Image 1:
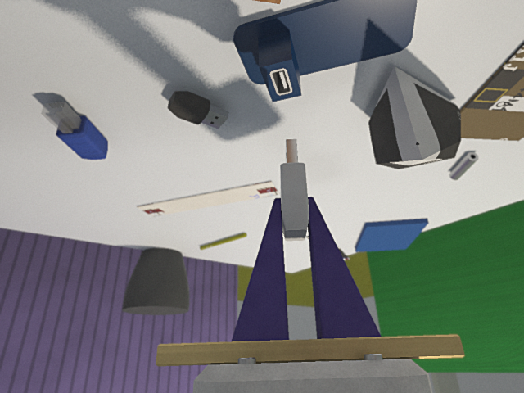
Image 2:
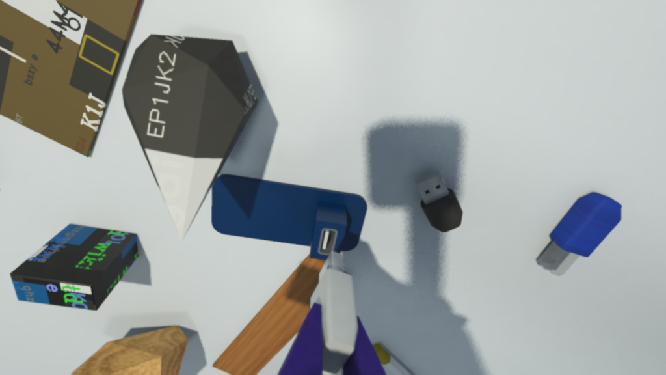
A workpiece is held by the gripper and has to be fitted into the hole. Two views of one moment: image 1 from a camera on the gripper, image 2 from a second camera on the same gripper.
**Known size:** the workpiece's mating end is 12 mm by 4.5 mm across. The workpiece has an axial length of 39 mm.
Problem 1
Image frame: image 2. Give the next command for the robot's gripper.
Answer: Roll the workpiece 13.7° anticlockwise, as seen from its rear end. Shift the workpiece 1 mm to the left and 10 mm away from the viewer. Then guide it straight in.

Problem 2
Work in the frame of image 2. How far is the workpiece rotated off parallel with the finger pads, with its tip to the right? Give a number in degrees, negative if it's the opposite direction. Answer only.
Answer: -1.0
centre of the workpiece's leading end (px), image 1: [290, 147]
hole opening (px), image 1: [281, 82]
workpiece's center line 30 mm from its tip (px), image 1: [294, 213]
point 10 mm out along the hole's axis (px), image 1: [282, 100]
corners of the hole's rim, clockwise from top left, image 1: [271, 72], [284, 69], [290, 91], [279, 93]
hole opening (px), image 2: [327, 241]
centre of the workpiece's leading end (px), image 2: [330, 264]
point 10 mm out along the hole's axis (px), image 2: [327, 256]
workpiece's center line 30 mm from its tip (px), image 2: [332, 330]
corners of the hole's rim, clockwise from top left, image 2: [324, 229], [335, 231], [330, 253], [319, 252]
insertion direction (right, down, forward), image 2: [0.00, -0.47, 0.88]
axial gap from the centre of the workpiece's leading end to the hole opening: 27 mm
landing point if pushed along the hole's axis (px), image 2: [331, 223]
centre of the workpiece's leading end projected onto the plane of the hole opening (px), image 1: [286, 97]
